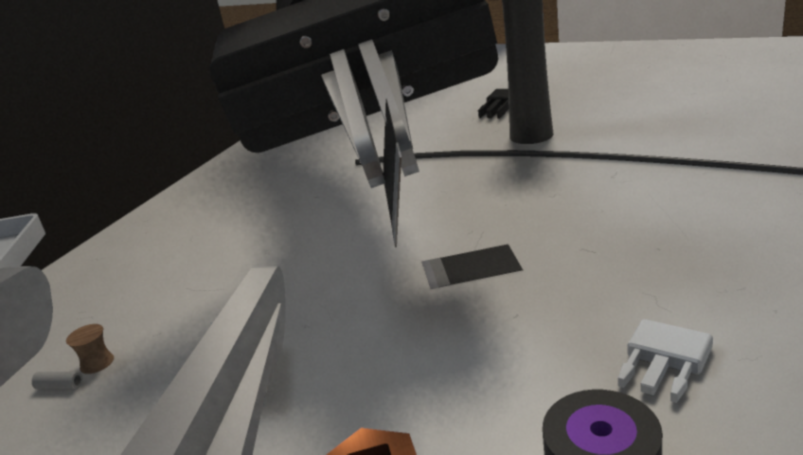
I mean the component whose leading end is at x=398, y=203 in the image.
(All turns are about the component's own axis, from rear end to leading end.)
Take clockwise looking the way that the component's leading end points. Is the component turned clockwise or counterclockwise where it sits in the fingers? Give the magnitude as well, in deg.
Counterclockwise, 20°
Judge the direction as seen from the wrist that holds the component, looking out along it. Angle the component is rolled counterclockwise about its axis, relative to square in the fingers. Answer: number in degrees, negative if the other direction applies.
20
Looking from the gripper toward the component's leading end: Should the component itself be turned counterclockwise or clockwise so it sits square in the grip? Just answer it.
Clockwise
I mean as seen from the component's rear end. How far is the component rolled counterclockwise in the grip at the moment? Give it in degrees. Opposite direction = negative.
20
